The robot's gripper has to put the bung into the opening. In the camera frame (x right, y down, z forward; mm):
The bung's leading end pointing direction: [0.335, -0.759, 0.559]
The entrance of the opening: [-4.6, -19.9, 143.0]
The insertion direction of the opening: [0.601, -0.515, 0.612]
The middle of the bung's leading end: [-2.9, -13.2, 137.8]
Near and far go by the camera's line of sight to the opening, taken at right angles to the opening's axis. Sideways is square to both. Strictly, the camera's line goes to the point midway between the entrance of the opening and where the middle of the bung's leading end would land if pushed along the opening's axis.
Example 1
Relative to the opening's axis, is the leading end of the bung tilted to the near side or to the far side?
Far side
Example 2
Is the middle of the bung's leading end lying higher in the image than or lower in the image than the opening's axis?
Lower
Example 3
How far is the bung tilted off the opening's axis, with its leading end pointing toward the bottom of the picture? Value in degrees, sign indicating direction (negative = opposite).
-21
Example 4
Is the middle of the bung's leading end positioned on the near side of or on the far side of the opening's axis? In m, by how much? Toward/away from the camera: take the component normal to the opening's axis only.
Near side, 0.0031 m
